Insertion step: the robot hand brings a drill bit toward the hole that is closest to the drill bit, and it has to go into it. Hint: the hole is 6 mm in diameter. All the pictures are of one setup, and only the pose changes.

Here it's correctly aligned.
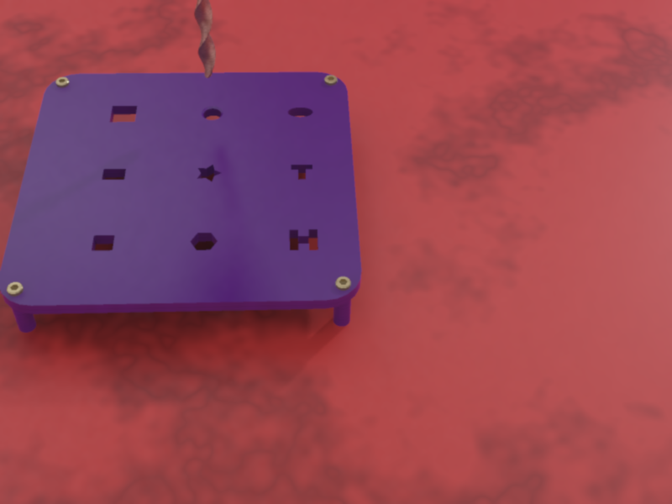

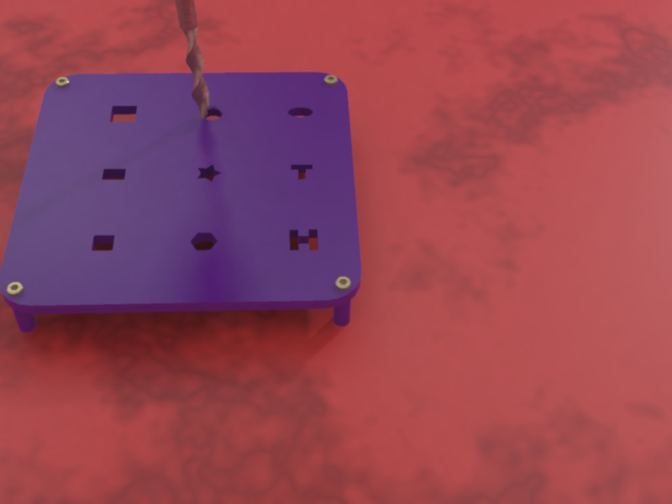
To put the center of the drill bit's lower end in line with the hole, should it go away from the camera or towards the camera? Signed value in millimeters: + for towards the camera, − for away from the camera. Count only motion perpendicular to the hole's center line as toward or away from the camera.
-2

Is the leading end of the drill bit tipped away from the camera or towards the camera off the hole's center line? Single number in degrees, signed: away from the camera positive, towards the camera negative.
2

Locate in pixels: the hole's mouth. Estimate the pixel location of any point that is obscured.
[212, 112]

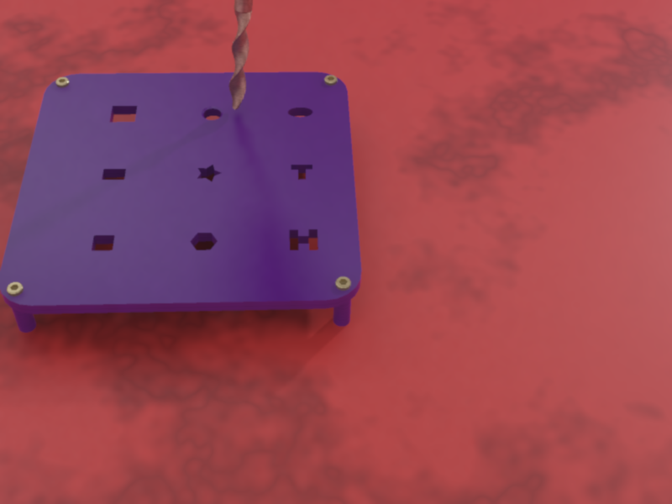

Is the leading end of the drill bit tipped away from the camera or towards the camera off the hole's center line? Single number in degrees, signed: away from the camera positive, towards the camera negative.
-5

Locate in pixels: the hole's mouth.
[212, 112]

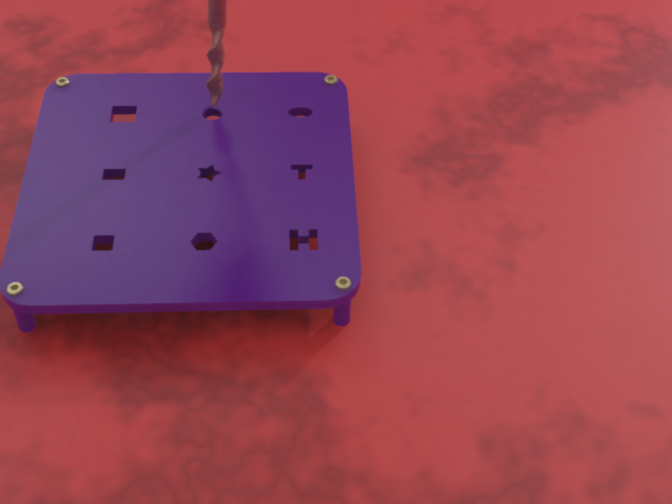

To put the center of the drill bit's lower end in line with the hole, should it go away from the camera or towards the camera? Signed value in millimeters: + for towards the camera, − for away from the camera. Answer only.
2

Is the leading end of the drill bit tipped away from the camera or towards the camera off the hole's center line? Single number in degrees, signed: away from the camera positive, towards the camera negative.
11

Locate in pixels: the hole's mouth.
[212, 112]

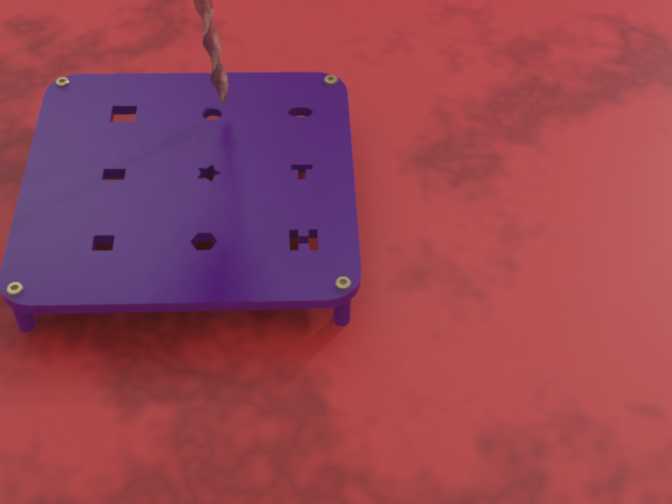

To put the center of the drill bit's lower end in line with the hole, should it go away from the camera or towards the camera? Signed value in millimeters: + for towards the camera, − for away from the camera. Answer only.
-1

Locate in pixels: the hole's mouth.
[212, 112]

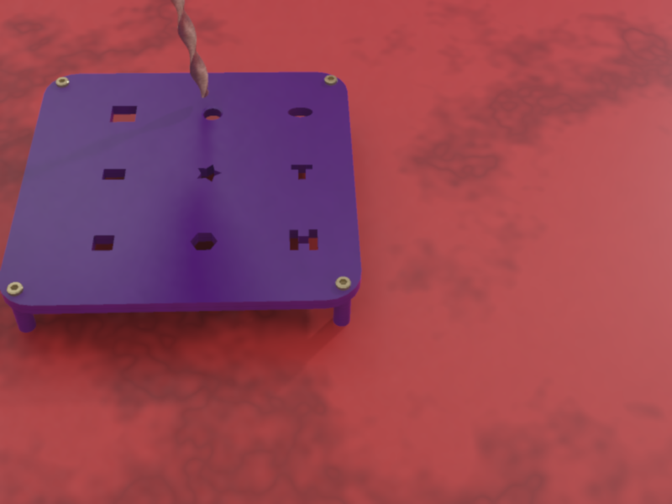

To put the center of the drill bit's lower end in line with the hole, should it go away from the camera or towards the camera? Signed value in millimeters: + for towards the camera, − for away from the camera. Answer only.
5

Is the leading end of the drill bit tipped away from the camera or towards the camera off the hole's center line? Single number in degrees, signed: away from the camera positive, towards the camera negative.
-13

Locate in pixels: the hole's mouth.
[212, 112]

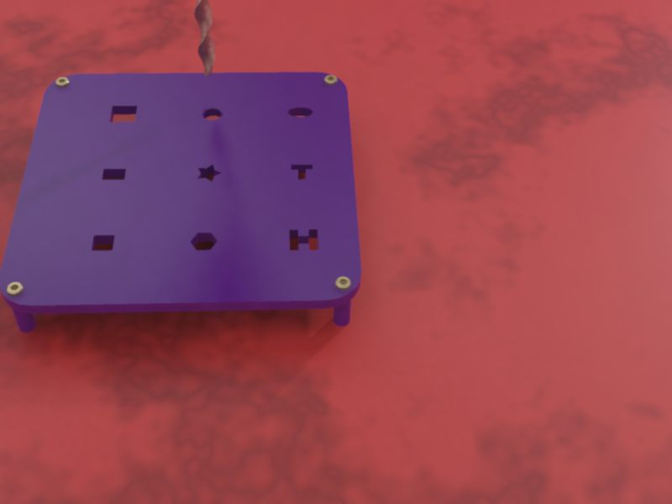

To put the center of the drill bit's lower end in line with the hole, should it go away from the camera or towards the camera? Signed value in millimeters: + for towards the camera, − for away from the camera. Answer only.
6

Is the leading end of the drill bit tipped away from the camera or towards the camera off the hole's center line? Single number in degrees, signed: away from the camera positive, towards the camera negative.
0

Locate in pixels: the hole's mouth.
[212, 112]
